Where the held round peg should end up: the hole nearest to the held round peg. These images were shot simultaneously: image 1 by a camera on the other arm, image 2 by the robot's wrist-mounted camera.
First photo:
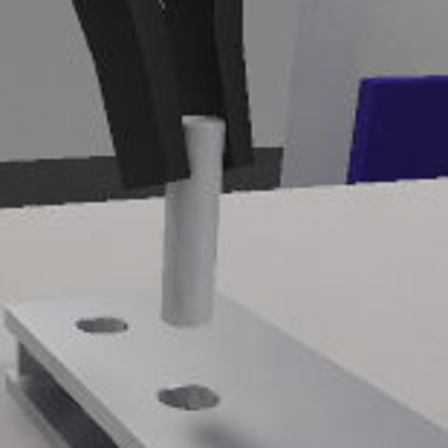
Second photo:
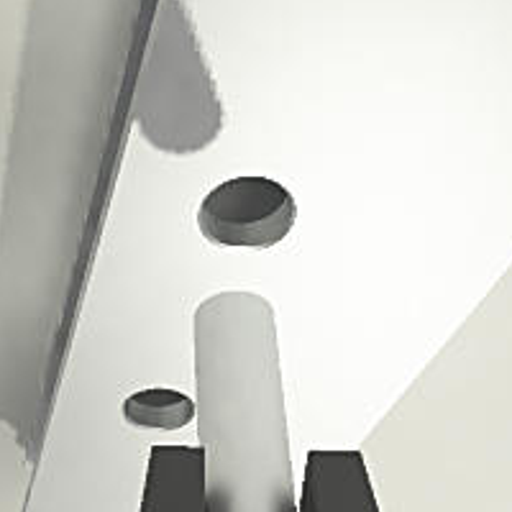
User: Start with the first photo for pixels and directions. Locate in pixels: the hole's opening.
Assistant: (188, 396)
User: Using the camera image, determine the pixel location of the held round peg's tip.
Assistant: (186, 321)
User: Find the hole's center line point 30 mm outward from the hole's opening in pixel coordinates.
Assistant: (196, 287)
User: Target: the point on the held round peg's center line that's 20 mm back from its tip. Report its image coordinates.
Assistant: (190, 242)
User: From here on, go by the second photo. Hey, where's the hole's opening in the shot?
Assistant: (247, 216)
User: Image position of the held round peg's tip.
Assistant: (233, 315)
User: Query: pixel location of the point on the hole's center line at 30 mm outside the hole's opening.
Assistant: (259, 350)
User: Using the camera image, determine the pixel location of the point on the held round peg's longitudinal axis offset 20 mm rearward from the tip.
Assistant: (241, 416)
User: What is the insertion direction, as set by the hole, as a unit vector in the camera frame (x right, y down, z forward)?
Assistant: [-0.02, -0.85, 0.53]
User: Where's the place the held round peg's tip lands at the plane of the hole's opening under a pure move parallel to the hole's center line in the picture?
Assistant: (226, 220)
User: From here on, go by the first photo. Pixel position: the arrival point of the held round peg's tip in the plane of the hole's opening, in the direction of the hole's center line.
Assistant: (181, 400)
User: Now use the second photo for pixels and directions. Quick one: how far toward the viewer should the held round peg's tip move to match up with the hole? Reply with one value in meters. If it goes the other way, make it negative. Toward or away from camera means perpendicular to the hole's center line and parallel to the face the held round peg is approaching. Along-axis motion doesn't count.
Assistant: 0.000
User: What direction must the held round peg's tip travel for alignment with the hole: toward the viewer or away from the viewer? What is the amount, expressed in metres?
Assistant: 0.000 m
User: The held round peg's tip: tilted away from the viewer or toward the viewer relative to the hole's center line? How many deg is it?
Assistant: Away, 1.3 degrees
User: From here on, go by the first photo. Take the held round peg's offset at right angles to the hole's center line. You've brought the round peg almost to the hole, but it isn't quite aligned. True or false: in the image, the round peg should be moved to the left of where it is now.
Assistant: False
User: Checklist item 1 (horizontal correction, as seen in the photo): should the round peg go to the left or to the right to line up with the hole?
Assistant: Right
